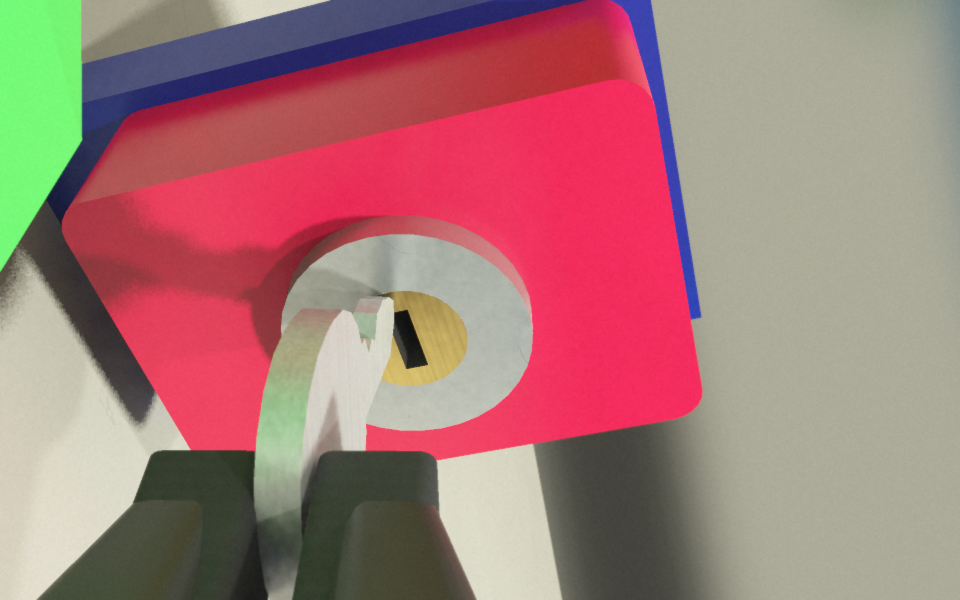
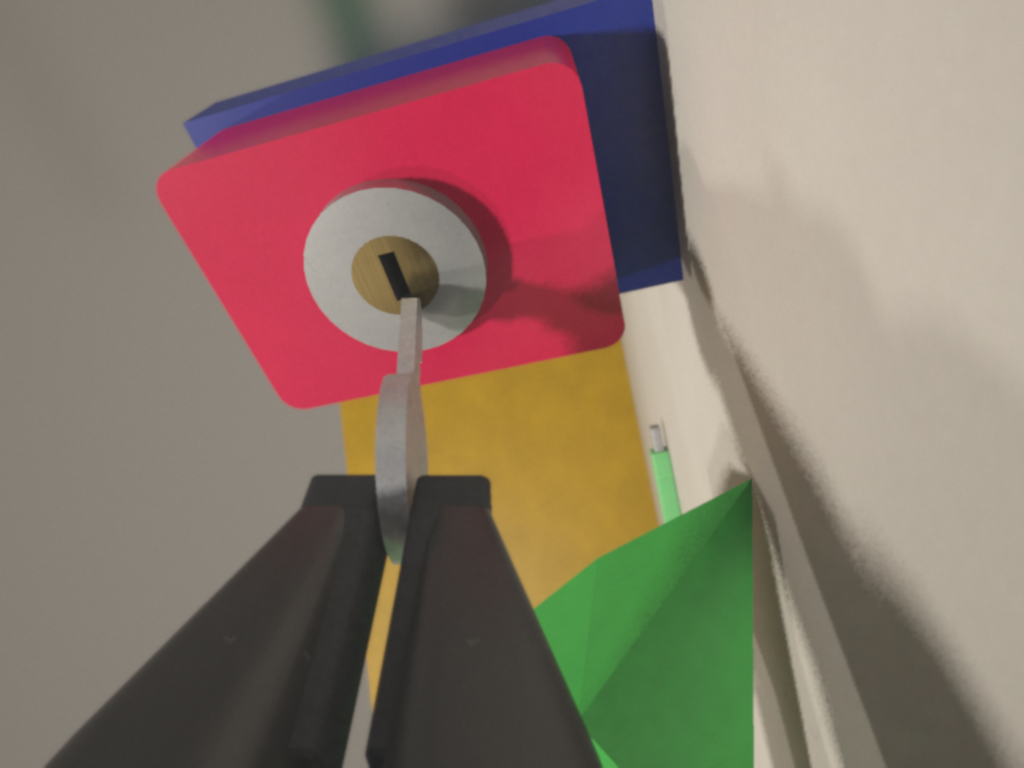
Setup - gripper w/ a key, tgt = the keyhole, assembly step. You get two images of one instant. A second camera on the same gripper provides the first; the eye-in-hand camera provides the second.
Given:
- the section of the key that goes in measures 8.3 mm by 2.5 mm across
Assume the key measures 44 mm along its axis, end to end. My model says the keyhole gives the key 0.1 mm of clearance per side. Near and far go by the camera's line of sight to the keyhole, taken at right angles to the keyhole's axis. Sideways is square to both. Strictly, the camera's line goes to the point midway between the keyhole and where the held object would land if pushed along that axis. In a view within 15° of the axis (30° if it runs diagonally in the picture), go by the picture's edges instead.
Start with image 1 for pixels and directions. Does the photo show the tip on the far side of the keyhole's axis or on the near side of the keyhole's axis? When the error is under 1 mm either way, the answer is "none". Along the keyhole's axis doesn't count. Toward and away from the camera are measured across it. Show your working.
Image 1: tip at [383, 310], keyhole at [407, 339]
Image 2: tip at [413, 304], keyhole at [395, 276]
Let g be the gap along the axis, d the offset away from image 1's camera, and s the offset to the right in image 1
s ≈ -3.2 mm
In image 1 it looks -3.1 mm out along the axis: 0.63 g + 0.77 d + 0.02 s = -3.1
In image 2 it looks 3.2 mm out along the axis: 0.49 g - 0.84 d + 0.22 s = 3.2
Solving: g = 0.5 mm, d = -4.4 mm
Answer: near side

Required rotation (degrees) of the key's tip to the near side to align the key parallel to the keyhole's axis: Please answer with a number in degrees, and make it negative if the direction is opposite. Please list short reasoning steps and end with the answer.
If it were straight, the key would be seen about 38° from end-on
It's seen about 25° from end-on
Its back end leans 38 - 25 = 13° to the near side, so its tip points to the far side
Answer: 13

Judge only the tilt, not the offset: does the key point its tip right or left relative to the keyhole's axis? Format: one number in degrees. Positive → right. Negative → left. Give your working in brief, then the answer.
Tip at [383, 310]
30 mm back along its center line: [322, 445]
If it were straight, that would be at [354, 510]
The difference has a component of 38.4 px left
At about 11.3 px/mm, that's 38.4 / 11.3 = 3.4 mm
Its back end leans asin(3.4 / 30) = 7° that way, so its tip points right
Answer: 7

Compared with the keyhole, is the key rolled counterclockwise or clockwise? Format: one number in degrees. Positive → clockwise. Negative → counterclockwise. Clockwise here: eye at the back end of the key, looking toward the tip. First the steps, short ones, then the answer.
Across its tip, its midline runs from [372, 309] to [393, 310]
Matched to the keyhole, that would run from [372, 312] to [393, 308]
So it's rolled about 14° clockwise
Answer: 14

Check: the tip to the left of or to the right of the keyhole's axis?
left

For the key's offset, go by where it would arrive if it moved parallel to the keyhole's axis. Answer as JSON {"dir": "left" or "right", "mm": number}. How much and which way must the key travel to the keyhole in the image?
{"dir": "right", "mm": 3.2}

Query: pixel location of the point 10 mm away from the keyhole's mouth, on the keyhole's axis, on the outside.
[400, 397]

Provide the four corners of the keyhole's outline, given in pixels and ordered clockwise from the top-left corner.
[384, 313], [407, 309], [428, 364], [406, 369]

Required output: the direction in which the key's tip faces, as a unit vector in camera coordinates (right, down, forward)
[0.10, -0.39, 0.92]

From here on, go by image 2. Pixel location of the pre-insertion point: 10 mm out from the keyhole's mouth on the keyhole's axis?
[384, 307]

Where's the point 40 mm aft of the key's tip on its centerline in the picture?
[402, 523]

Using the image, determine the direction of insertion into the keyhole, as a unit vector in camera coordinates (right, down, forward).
[0.02, -0.60, 0.80]

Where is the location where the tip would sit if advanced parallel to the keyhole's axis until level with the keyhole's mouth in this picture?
[413, 302]

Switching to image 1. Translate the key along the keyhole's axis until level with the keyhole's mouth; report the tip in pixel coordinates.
[383, 307]

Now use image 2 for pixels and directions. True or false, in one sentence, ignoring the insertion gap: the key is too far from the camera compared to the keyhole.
True, it is too far from the camera.

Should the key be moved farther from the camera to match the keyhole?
No
